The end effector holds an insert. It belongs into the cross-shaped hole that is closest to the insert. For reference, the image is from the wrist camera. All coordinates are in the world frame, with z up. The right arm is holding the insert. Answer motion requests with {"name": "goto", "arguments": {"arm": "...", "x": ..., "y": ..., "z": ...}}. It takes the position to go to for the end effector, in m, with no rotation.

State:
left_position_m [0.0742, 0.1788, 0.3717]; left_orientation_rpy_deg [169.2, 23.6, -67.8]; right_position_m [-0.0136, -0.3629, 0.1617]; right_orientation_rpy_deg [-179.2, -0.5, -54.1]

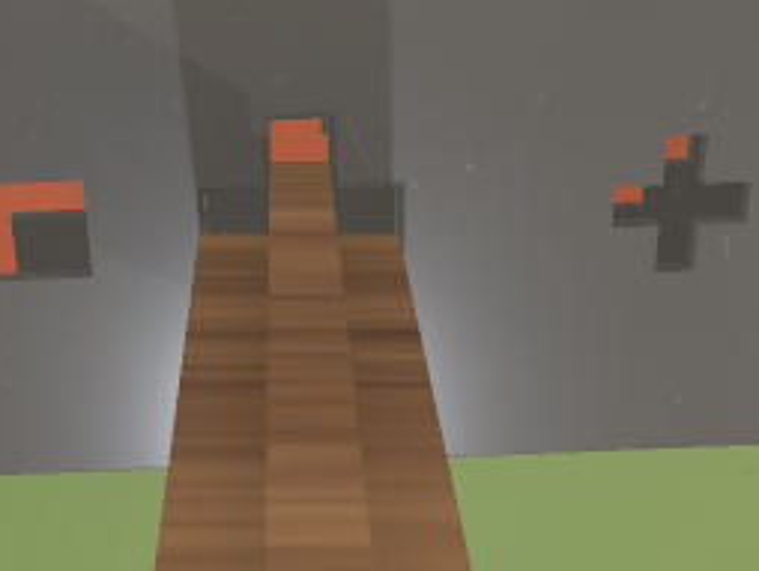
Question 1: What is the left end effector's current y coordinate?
0.1788 m

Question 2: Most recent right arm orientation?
[-179.2, -0.5, -54.1]

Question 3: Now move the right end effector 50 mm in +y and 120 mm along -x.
{"name": "goto", "arguments": {"arm": "right", "x": -0.1336, "y": -0.3129, "z": 0.1617}}
